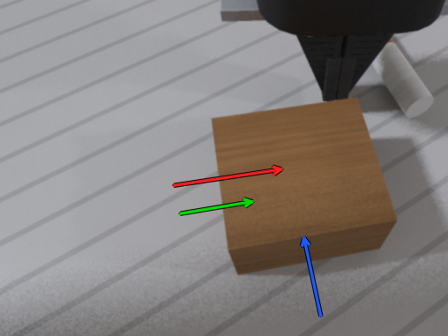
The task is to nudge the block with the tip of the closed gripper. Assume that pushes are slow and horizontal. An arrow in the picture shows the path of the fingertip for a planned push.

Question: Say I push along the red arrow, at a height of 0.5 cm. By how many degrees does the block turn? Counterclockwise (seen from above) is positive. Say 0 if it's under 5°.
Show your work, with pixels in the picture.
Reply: The push goes from [174, 185] to [281, 169].
In the picture, it goes mostly right.
The center of mass is at [297, 185]. Projected to the push's height, it's at [297, 196].
The push's line passes above the center of mass.
Pushing right, above the center of mass, turns it clockwise.
Answer: -27
